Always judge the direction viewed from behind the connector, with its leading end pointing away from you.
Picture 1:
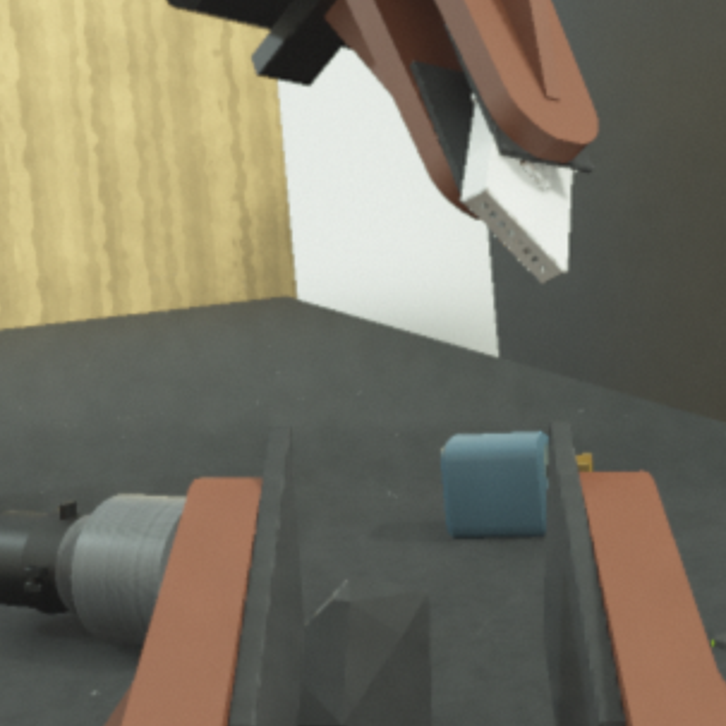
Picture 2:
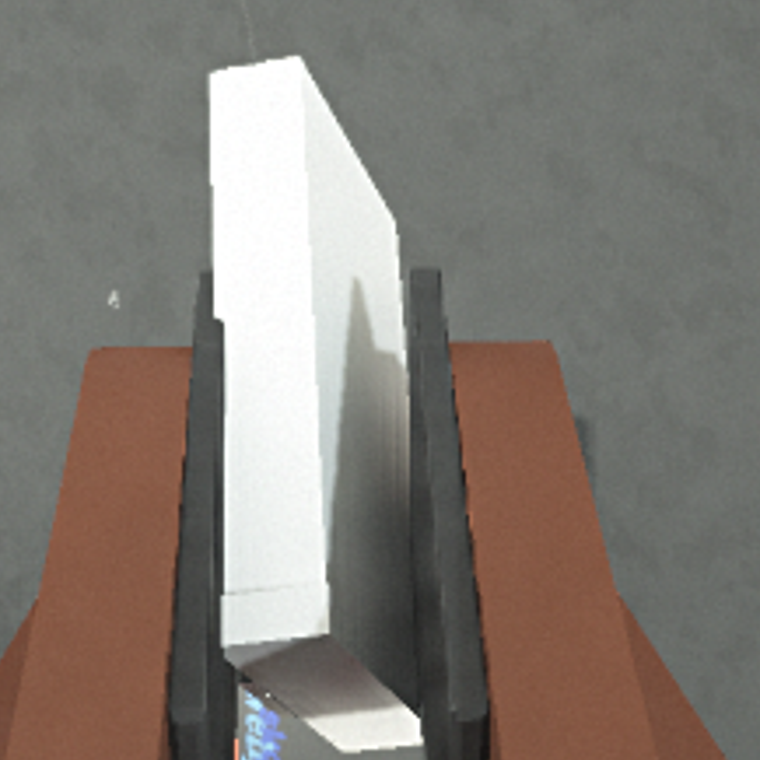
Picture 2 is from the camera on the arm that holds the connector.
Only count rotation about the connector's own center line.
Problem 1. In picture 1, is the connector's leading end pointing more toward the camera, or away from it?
toward
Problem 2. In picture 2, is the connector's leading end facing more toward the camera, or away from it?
away
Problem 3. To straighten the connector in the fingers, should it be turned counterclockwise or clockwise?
clockwise
